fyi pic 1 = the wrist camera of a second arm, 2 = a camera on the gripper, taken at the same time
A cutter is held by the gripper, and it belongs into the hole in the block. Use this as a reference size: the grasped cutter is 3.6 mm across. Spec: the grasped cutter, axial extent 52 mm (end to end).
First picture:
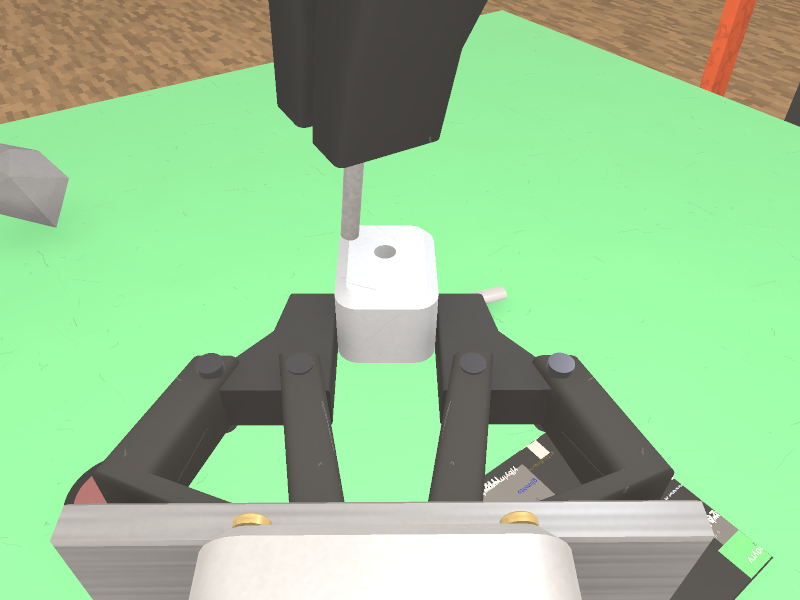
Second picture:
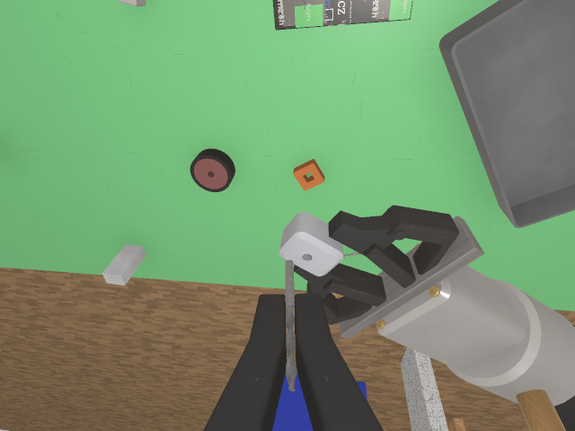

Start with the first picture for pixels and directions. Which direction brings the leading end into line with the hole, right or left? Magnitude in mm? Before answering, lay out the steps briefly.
Leading end at [349, 235], hole at [385, 251]
Gap along the axis ≈ 0.3 mm
Pushed straight in, it lands at [349, 237]
Its miss has a component of 35.0 px left
Scale that way ≈ 5.16 px/mm
Offset = 35.0 / 5.16 = 6.8 mm
Answer: Right, 6.8 mm
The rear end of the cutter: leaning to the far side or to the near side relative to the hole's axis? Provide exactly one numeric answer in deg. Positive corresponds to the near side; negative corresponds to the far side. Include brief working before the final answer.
If it were straight, the cutter would be seen about 54° from end-on
It's seen about 49° from end-on
Its rear end leans 54 - 49 = 5° to the near side, so its leading end points to the far side
Answer: +5
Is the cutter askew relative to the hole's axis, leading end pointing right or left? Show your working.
Leading end at [349, 235]
10 mm back along its center line: [352, 194]
If it were straight, that would be at [347, 192]
The difference has a component of 4.4 px right
At about 5.39 px/mm, that's 4.4 / 5.39 = 0.8 mm
Its rear end leans asin(0.8 / 10) = 5° that way, so its leading end points left
Answer: Left
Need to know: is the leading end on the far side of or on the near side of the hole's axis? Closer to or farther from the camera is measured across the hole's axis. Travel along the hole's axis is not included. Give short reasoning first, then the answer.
The first picture: leading end at [349, 235], hole at [385, 251]
The second picture: leading end at [289, 262], hole at [307, 257]
Let g be the gap along the axis, d the offset away from the first picture's camera, and s the offset to the right in the first picture
s ≈ -6.8 mm
In the first picture it looks 3.1 mm out along the axis: 0.8 g + 0.6 d + 0.02 s = 3.1
In the second picture it looks 2.7 mm out along the axis: 0.71 g - 0.34 d - 0.61 s = 2.7
Solving: g = 0.3 mm, d = 5.0 mm
Answer: Far side
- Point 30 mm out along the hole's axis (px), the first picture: [385, 103]
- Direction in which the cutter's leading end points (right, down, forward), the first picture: [-0.10, 0.69, 0.71]
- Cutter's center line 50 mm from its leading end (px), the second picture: [291, 380]
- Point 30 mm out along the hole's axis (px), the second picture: [302, 319]
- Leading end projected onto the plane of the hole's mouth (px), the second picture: [289, 261]
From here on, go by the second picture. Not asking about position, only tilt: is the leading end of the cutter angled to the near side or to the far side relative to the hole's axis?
Far side
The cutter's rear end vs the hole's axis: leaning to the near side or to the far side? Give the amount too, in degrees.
Near side, 2°
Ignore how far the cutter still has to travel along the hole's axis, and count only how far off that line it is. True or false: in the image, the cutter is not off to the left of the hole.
False
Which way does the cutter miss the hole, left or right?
left
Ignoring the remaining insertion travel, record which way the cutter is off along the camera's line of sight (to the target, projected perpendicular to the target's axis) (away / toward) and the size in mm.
Away, 3.8 mm
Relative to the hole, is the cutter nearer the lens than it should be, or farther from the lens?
Farther
